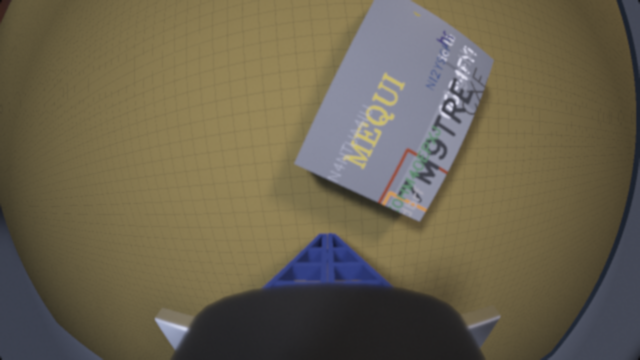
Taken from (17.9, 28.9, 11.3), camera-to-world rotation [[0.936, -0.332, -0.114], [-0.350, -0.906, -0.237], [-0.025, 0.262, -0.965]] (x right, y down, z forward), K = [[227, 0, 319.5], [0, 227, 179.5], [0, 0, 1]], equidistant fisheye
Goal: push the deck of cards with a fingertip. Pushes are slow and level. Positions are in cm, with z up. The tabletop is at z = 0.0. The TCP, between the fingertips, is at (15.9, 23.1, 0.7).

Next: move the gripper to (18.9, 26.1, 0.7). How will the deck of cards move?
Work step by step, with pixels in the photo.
The push goes from (327, 238) to (364, 169).
In the photo, it goes mostly up.
The center of mass is at (402, 102).
The push's line passes through the center of mass.
Pushing up, through the center of mass, slides it with almost no turn.
Answer: It slides along with almost no turn.

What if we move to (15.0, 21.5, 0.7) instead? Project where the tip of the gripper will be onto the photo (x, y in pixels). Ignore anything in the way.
(321, 266)

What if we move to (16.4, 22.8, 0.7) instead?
(338, 240)

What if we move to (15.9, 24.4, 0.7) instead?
(318, 218)
